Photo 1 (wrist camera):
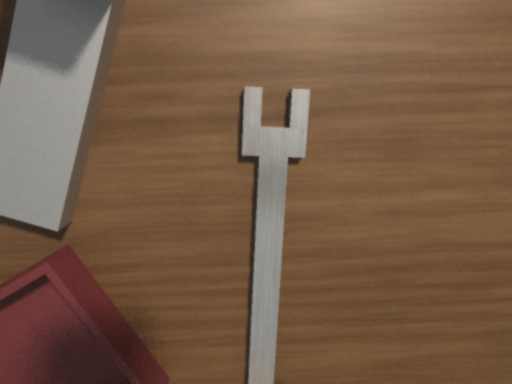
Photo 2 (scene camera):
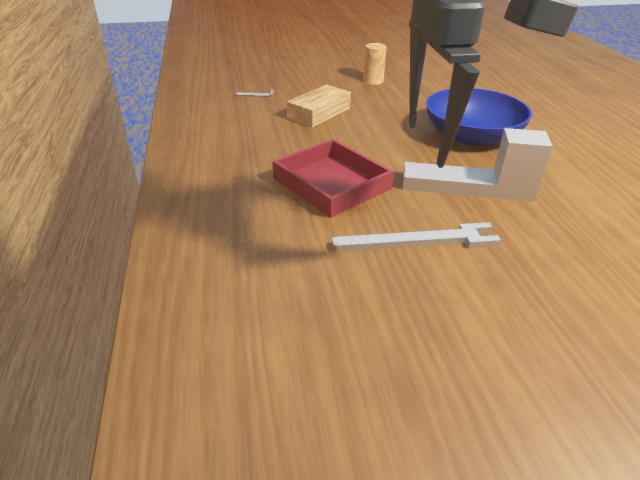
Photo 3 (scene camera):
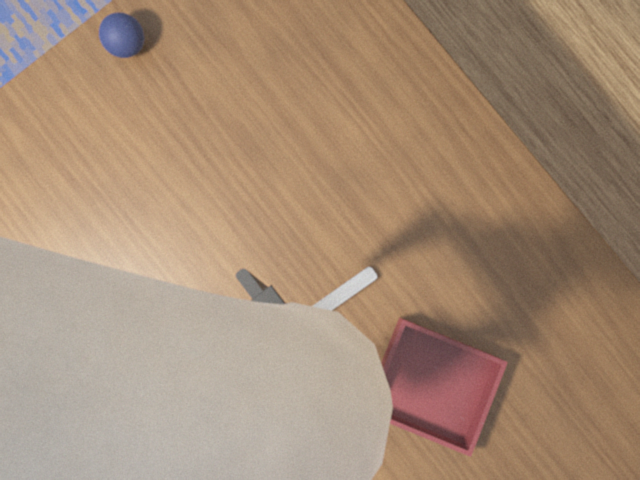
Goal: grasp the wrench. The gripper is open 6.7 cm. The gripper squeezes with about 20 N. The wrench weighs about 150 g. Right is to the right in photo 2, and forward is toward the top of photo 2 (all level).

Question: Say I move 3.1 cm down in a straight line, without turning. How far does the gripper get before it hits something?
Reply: All the way
